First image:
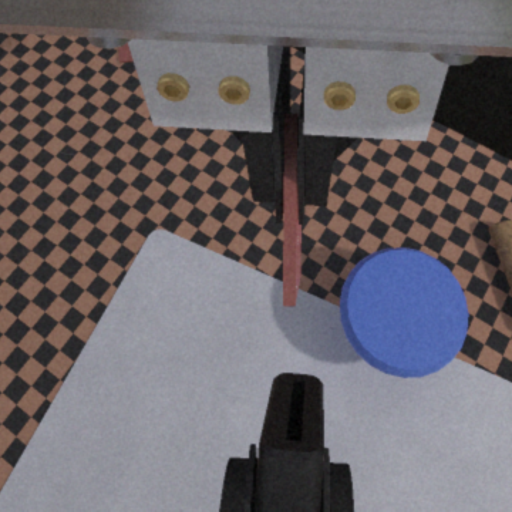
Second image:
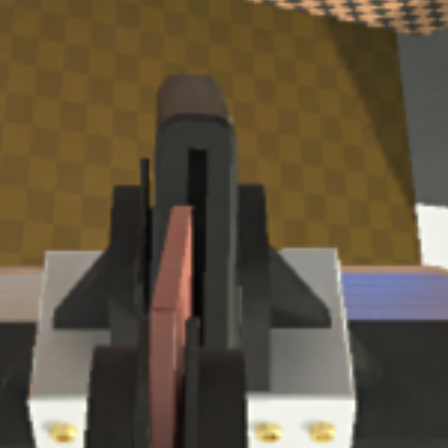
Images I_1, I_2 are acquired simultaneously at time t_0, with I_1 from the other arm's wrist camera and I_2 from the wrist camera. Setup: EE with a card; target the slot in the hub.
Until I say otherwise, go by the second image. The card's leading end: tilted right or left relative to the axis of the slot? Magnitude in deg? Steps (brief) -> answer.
Leading end at [179, 320]
20 mm back along its center line: [168, 402]
If it were straight, that would be at [182, 403]
The difference has a component of 13.6 px left
At about 10.95 px/mm, that's 13.6 / 10.95 = 1.2 mm
Its rear end leans asin(1.2 / 20) = 3° that way, so its leading end points right
Final answer: Right, 3°
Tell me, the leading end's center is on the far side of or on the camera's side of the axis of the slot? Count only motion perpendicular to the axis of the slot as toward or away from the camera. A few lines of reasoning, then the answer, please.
The second image: leading end at [179, 320], slot at [195, 246]
The first image: leading end at [292, 289], slot at [296, 406]
Let g be the gap along the axis, d the offset away from the second image's camera, and s the offset to the right in the second image
s ≈ -2.4 mm
In the second image it looks 7.2 mm out along the axis: 0.28 g + 0.96 d + 0.03 s = 7.2
In the first image it looks 19.9 mm out along the axis: 0.9 g - 0.43 d + 0.03 s = 19.9
Solving: g = 22.7 mm, d = 1.0 mm
Final answer: Far side
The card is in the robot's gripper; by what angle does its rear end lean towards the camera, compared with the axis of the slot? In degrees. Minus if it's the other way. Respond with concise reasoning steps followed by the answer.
Leading end at [179, 320]
20 mm back along its center line: [168, 402]
If it were straight, that would be at [182, 403]
The difference has a component of 1.9 px towards the camera
At about 11.83 px/mm, that's 1.9 / 11.83 = 0.2 mm
Its rear end leans asin(0.2 / 20) = 1° that way, so its leading end points away from the camera
Final answer: 1
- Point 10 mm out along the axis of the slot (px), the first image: [300, 354]
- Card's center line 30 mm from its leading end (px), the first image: [294, 130]
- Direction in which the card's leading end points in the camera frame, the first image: [-0.01, 1.00, 0.01]
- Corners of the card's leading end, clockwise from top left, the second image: [173, 205], [191, 206], [186, 440], [167, 439]
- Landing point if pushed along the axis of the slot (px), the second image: [177, 255]
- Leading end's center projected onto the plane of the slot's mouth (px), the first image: [284, 408]
